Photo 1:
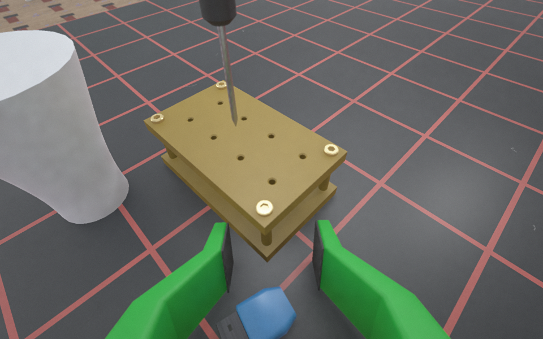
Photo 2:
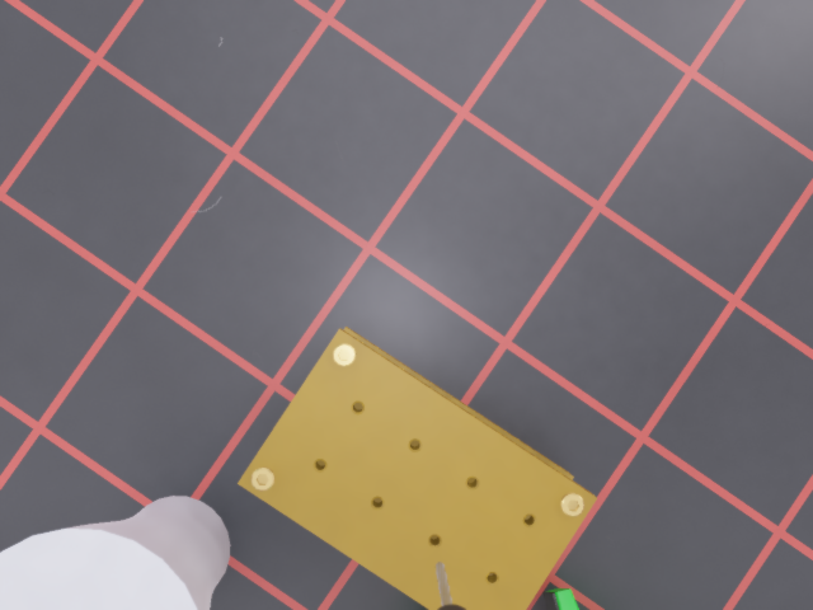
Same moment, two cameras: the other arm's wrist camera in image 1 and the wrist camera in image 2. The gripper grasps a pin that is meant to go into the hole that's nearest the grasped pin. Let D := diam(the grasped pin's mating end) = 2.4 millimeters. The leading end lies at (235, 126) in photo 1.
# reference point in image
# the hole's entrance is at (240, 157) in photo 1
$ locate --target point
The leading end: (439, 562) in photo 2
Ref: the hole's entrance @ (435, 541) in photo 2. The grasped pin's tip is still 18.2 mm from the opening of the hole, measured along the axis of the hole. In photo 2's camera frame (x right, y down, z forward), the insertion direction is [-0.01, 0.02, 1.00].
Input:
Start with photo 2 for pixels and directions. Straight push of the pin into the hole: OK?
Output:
Yes. It's lined up and straight, so slide it straight in.
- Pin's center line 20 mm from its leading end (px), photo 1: (229, 81)
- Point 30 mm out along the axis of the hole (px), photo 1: (231, 101)
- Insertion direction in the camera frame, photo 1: [0.02, 0.65, 0.76]
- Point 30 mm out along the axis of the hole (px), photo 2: (442, 579)
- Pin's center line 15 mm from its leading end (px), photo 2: (443, 582)
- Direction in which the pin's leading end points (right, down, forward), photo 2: [-0.02, 0.03, 1.00]
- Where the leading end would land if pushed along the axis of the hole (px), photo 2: (435, 540)
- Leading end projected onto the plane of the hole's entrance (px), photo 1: (240, 157)
